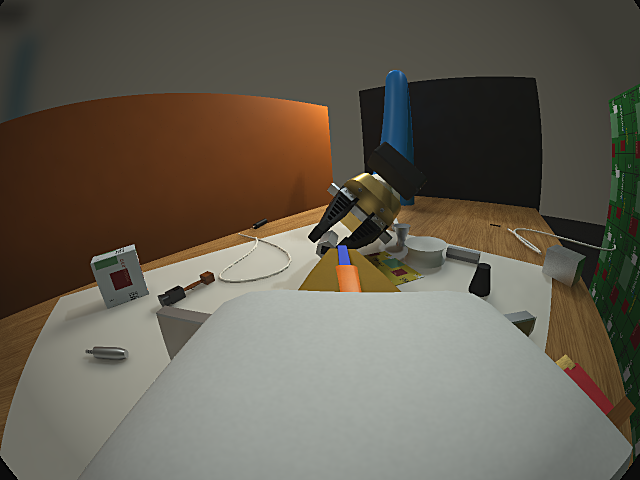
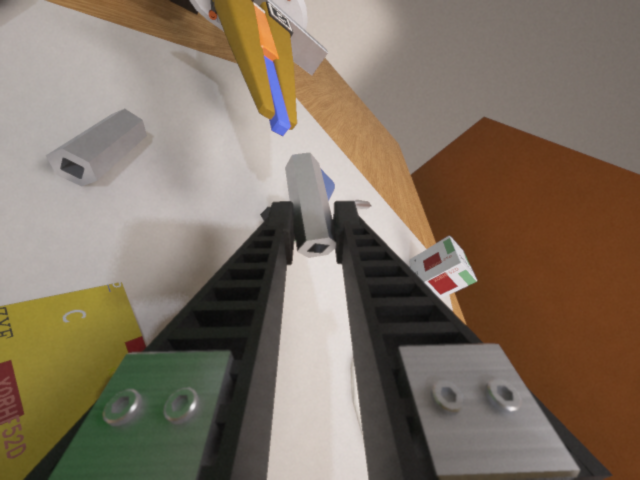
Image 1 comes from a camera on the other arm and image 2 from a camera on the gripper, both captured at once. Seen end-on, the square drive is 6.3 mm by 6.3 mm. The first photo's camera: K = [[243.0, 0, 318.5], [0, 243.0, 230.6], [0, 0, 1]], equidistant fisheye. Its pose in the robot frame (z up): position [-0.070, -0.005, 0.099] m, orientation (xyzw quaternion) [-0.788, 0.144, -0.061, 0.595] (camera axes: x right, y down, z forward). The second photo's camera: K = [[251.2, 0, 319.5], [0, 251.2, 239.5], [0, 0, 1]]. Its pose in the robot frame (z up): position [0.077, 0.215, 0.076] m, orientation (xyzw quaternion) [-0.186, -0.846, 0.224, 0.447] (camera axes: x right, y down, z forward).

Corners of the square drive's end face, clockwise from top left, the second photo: [279, 123], [289, 128], [283, 137], [273, 132]
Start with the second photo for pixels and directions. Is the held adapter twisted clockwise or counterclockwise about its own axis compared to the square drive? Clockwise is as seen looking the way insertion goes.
Counterclockwise
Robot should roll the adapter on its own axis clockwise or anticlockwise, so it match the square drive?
clockwise
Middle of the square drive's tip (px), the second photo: [281, 130]
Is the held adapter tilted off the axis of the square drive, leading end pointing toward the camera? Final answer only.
No
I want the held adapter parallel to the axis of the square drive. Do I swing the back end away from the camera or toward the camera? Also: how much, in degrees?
Away, 3 degrees
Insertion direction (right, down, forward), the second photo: [-0.23, -0.87, 0.44]
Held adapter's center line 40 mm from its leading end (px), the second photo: [316, 240]
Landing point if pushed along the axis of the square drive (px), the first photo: [325, 254]
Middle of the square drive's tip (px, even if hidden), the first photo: [341, 249]
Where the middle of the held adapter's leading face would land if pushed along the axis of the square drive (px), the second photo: [297, 147]
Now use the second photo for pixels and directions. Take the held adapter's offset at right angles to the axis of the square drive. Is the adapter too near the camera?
No
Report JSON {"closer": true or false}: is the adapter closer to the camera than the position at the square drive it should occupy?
{"closer": false}
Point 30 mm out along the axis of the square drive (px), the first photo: [340, 239]
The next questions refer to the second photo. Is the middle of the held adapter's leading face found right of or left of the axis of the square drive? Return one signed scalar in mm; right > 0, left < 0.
5
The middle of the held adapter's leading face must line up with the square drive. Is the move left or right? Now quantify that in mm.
Left, 5 mm
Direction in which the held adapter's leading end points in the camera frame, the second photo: [-0.17, -0.86, 0.49]
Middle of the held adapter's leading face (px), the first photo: [325, 250]
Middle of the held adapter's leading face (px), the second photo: [302, 164]
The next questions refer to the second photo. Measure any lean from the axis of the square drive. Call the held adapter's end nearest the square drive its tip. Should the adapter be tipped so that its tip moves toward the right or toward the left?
Its tip should move toward the left.
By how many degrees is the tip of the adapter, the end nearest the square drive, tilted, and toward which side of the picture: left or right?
3° to the right
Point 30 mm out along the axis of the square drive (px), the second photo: [294, 183]
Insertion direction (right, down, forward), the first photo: [-0.05, 0.19, -0.98]
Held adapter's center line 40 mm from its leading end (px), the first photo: [330, 239]
